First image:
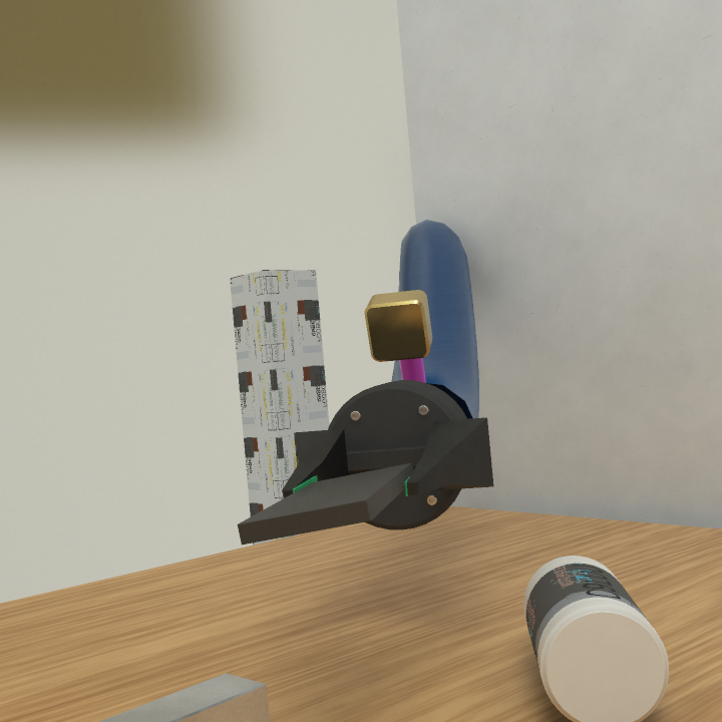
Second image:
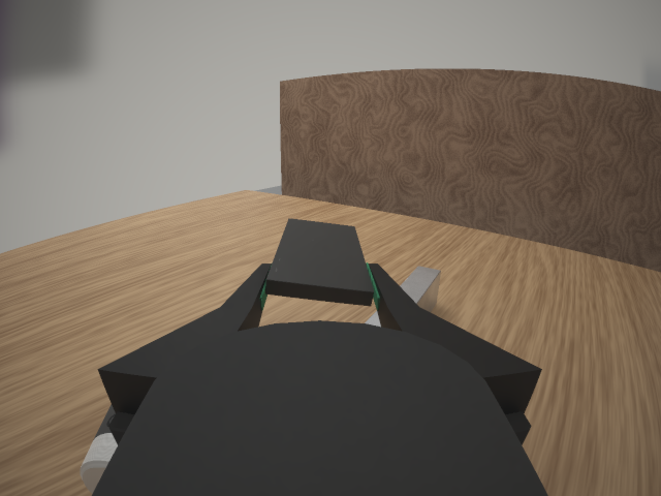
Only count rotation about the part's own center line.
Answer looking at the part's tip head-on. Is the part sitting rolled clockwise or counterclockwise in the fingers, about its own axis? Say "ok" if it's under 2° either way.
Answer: counterclockwise
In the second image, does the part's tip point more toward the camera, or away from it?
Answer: away
